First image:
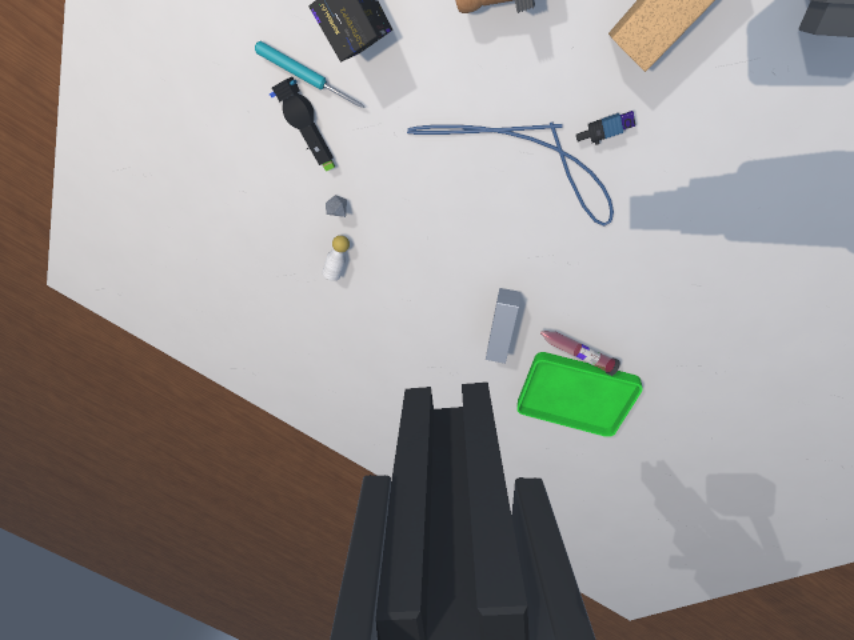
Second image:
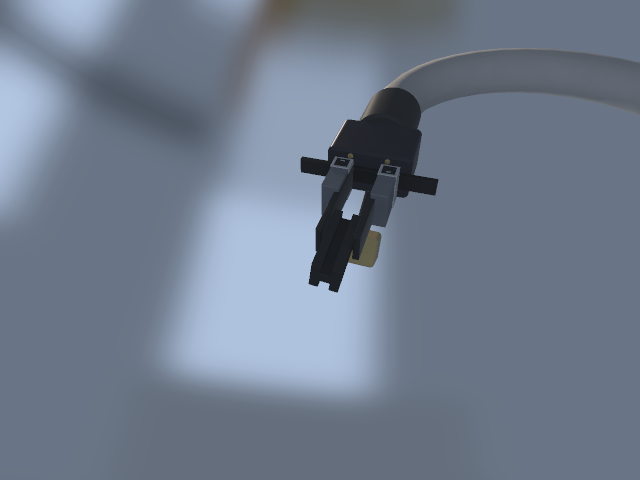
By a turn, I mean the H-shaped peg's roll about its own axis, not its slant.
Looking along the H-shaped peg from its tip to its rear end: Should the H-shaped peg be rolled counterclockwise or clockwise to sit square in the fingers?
Counterclockwise

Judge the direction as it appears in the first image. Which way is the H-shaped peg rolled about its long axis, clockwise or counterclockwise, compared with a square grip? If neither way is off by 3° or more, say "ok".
Counterclockwise

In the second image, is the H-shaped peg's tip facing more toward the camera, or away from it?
Toward

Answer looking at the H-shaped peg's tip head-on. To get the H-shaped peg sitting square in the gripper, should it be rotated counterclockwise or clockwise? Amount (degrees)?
7° counterclockwise
